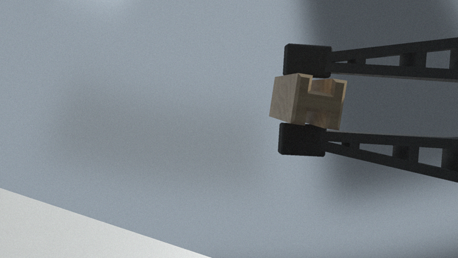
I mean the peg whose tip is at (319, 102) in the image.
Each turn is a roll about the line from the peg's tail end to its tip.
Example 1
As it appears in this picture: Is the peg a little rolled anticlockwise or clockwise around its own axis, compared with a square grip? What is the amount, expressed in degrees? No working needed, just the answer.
Clockwise, 5°

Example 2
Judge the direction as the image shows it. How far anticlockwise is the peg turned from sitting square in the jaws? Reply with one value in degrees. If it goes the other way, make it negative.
-5

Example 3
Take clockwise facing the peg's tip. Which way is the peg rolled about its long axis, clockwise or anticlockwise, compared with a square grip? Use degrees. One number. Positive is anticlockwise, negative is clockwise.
-5
